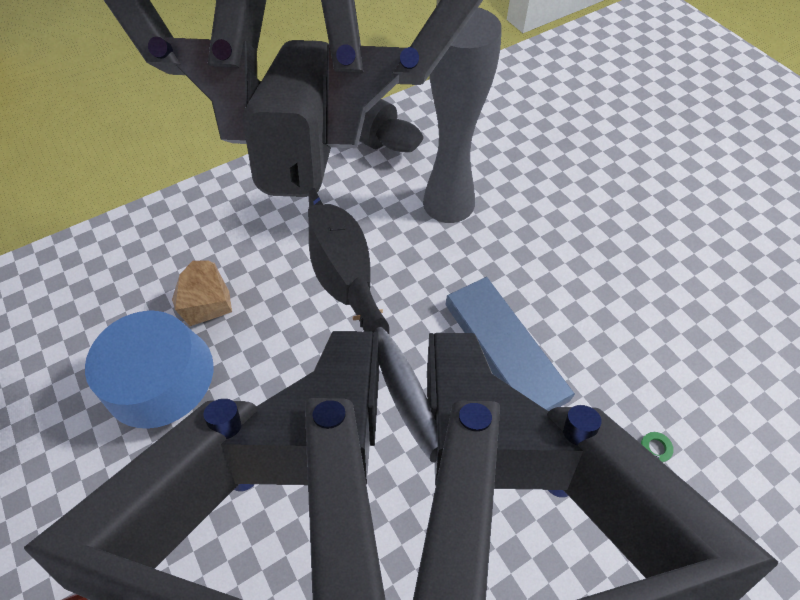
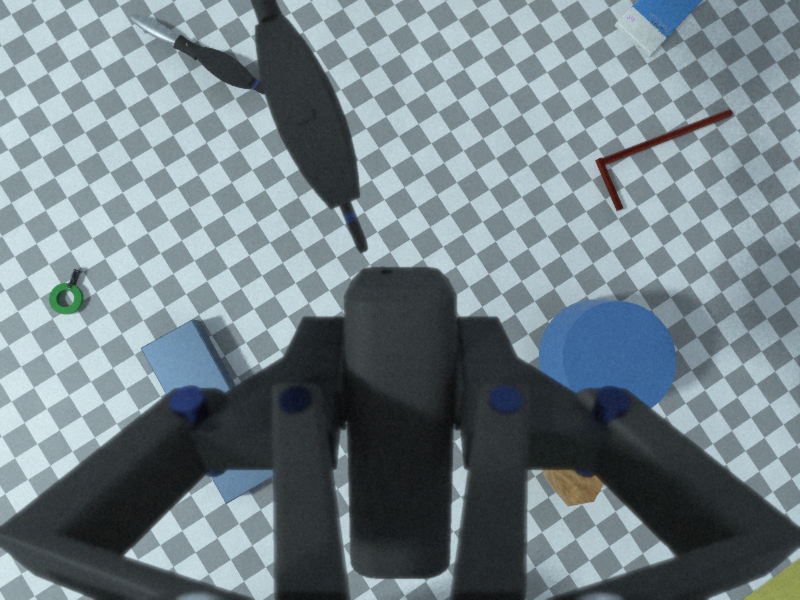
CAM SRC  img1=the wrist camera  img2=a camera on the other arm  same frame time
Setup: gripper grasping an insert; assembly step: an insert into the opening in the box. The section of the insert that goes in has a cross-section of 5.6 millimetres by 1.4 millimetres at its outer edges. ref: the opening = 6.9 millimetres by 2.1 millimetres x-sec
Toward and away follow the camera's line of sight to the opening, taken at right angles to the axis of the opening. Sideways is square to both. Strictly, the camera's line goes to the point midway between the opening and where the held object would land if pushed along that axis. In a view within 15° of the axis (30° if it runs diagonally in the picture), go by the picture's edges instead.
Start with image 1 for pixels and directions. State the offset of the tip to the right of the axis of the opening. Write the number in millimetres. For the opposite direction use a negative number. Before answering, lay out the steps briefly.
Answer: Tip at (310, 195), opening at (294, 175)
Gap along the axis ≈ 3.1 mm
Pushed straight in, it lands at (312, 189)
Its miss has a component of 21.3 px to the right
Scale that way ≈ 4.14 px/mm
Offset = 21.3 / 4.14 = 5.1 mm
Final answer: 5.1
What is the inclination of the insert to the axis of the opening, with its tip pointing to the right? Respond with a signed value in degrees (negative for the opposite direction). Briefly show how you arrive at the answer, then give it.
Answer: Tip at (310, 195)
50 mm back along its center line: (374, 325)
If it were straight, that would be at (271, 338)
The difference has a component of 93.3 px to the right
At about 5.56 px/mm, that's 93.3 / 5.56 = 16.8 mm
Its back end leans asin(16.8 / 50) = 20° that way, so its tip points to the left
Final answer: -20
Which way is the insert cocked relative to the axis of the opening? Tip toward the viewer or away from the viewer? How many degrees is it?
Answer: Away, 8 deg
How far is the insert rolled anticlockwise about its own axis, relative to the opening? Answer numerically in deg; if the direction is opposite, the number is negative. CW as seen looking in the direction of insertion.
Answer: -4
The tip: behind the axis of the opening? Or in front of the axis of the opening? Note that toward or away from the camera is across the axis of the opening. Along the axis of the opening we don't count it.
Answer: Behind
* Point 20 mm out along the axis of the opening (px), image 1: (279, 218)
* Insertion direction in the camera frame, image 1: [0.02, -0.67, 0.74]
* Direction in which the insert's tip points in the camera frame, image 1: [-0.35, -0.62, 0.70]
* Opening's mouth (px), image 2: (387, 271)
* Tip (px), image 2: (364, 250)
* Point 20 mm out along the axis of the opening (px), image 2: (386, 153)
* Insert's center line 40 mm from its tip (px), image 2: (273, 24)
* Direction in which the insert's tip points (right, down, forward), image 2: [0.36, 0.90, 0.24]
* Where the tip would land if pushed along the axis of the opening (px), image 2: (365, 267)
